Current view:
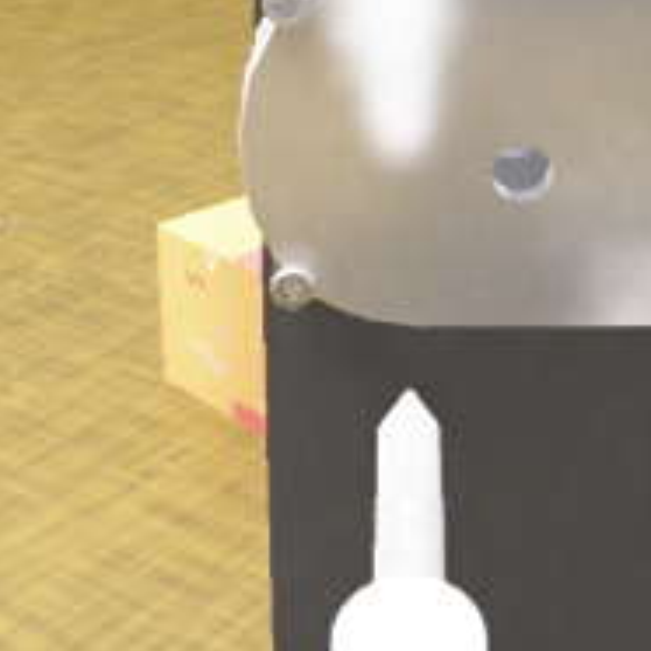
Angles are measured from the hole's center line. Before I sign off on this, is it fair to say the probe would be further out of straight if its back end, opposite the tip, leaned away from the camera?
No
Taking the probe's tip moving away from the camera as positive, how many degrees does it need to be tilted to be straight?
-2°
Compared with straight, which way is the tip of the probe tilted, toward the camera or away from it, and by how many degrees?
Away from the camera, 2°
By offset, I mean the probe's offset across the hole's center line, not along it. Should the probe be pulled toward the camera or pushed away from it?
pulled
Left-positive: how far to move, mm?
-13.5 mm
